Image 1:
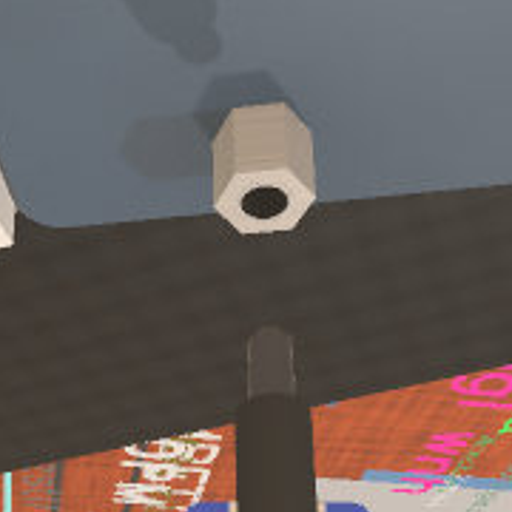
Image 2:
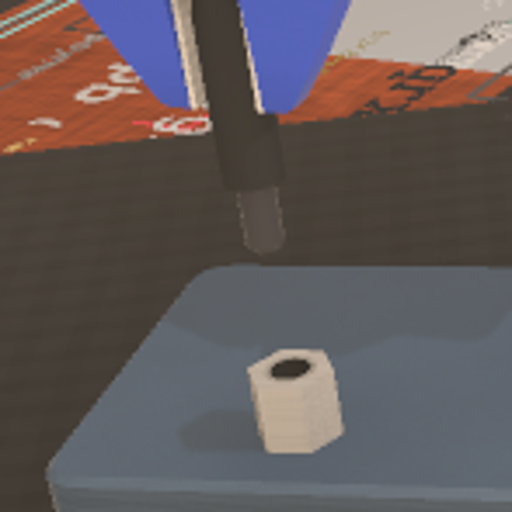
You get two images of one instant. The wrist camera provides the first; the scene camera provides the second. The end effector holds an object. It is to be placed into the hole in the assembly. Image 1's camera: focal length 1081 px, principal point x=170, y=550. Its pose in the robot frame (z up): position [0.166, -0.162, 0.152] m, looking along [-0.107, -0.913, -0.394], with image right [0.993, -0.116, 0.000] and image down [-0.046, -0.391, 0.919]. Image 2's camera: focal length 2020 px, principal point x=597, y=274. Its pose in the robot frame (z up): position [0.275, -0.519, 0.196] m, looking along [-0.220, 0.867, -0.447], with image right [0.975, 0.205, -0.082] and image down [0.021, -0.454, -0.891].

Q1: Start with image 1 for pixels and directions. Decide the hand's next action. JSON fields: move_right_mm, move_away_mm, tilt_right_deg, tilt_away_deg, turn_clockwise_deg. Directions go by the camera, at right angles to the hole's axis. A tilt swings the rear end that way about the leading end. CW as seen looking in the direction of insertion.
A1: {"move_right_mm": 0.1, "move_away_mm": -0.7, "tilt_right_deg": 0, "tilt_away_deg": 0, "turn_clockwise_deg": 0}
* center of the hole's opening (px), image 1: x=264, y=202
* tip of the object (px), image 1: x=269, y=336
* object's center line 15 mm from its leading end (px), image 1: x=273, y=442
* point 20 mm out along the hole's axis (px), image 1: x=270, y=330
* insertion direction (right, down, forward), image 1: [0.00, -0.92, 0.39]
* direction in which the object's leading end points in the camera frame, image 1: [0.00, -0.92, 0.39]
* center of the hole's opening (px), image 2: x=290, y=369
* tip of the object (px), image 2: x=266, y=247
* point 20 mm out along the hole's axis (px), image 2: x=269, y=249
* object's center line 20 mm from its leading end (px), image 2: x=244, y=119
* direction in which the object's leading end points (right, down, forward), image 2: [0.08, 0.89, 0.45]
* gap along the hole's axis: 21 mm
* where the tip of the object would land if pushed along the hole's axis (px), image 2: x=287, y=371
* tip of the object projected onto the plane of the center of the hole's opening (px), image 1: x=263, y=206
